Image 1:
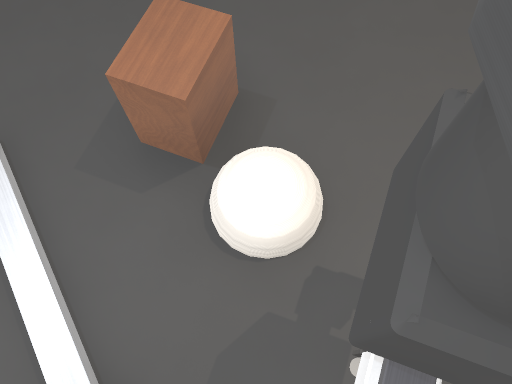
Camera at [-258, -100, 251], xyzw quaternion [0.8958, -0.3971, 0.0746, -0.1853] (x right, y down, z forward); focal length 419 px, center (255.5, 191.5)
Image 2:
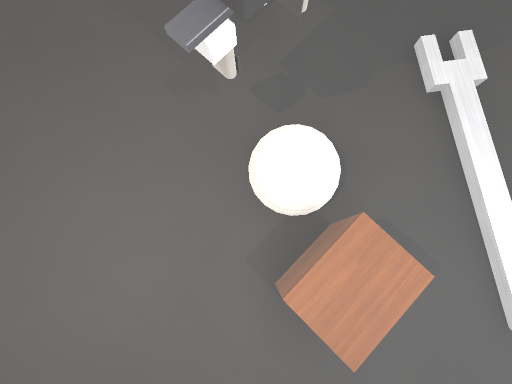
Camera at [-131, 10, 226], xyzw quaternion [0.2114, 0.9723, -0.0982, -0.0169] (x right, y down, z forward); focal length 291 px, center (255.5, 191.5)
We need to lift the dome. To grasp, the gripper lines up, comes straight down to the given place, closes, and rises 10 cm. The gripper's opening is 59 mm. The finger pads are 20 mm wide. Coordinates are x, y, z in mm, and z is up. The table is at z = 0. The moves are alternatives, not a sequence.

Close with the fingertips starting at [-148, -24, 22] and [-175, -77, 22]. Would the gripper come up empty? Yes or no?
Yes

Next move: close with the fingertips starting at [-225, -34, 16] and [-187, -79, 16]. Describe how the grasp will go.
It slips out as the fingers close.
